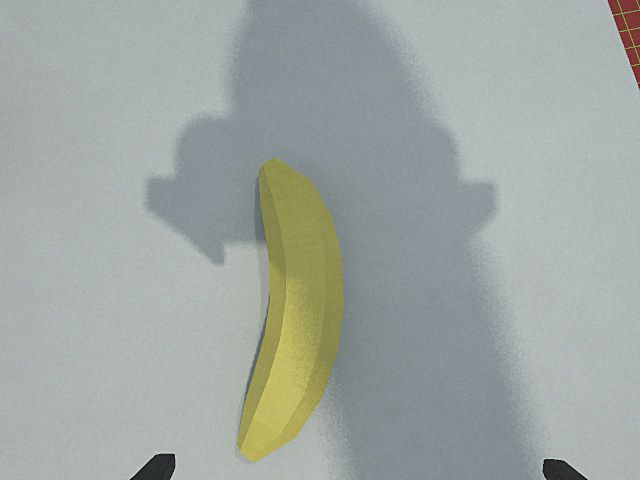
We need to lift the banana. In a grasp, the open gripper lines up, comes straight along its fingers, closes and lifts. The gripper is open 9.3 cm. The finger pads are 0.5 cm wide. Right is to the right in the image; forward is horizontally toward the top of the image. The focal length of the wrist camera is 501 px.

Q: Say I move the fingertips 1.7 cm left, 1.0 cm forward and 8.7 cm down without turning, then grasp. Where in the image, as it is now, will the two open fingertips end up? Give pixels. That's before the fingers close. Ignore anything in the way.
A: (193, 386) and (411, 389)

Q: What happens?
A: It's held firmly, and lifts cleanly.

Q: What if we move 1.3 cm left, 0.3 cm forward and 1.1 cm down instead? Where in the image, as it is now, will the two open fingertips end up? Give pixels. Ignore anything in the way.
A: (139, 440) and (477, 445)
